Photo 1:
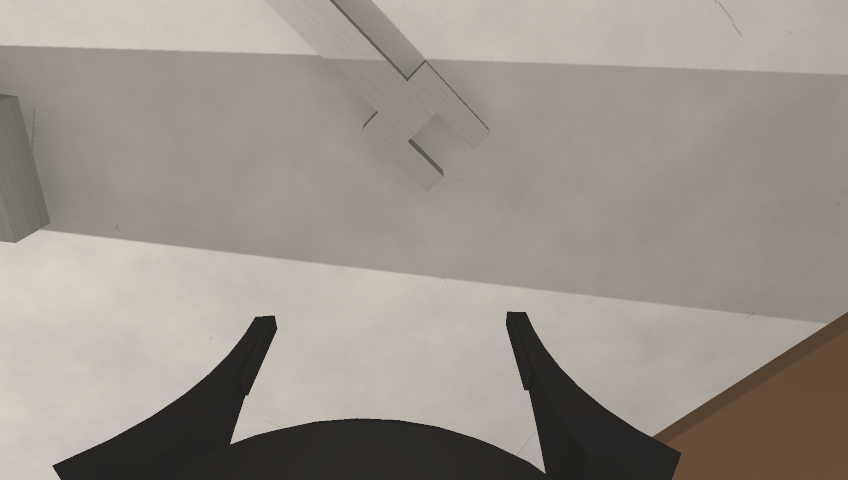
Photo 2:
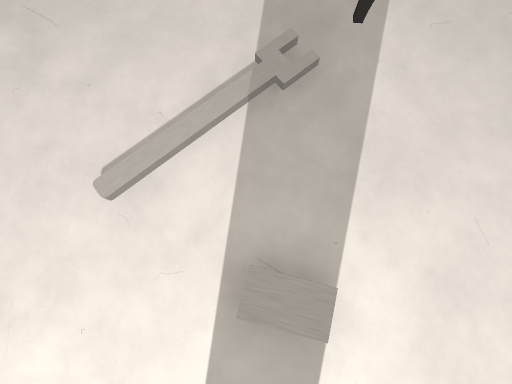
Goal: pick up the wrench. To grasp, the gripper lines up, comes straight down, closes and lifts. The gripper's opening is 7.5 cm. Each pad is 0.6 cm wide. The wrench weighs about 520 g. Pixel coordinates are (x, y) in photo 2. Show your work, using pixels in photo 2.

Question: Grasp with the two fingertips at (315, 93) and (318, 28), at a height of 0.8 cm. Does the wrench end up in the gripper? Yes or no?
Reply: Way in: clear.
The fingers overlap it by 0.4 cm from their tips.
They meet a corner or a slope.
That's too steep for friction to hold.
Answer: No
